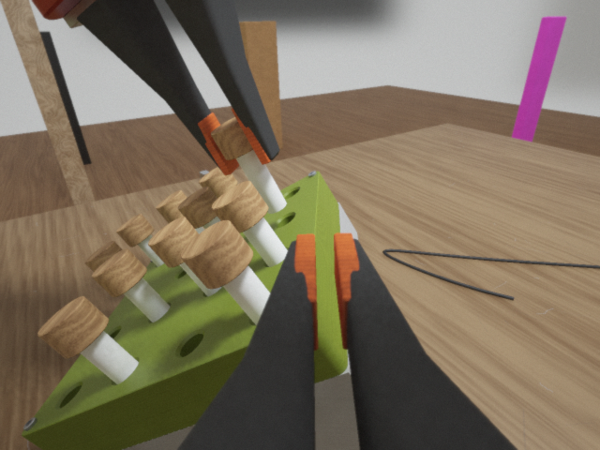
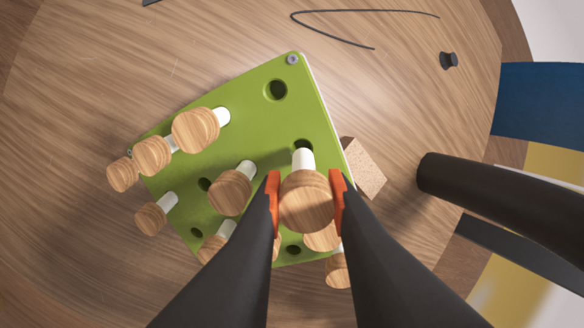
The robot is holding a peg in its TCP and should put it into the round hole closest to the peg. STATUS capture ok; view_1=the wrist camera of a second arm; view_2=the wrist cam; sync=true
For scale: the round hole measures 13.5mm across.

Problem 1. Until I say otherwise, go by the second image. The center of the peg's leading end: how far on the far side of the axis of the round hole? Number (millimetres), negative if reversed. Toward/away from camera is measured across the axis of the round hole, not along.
1.2

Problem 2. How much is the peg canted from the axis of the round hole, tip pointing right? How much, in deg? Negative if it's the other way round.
-6

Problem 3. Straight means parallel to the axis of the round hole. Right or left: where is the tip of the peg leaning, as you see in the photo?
left

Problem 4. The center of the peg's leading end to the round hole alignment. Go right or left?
Left

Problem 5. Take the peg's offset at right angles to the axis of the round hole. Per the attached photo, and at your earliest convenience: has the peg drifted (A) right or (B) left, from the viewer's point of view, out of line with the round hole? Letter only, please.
A
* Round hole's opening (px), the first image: [285, 219]
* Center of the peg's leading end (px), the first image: [277, 207]
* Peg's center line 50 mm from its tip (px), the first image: [236, 136]
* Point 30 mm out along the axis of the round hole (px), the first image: [259, 182]
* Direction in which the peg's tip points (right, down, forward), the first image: [0.43, 0.78, 0.46]
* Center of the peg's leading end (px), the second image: [302, 157]
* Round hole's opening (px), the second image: [301, 149]
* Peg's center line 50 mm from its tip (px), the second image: [305, 201]
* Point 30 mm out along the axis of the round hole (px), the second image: [296, 167]
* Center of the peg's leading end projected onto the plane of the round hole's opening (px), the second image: [304, 151]
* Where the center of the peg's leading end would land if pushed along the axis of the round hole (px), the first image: [286, 220]

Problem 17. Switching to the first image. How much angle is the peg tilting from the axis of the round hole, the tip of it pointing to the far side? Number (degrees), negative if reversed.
5
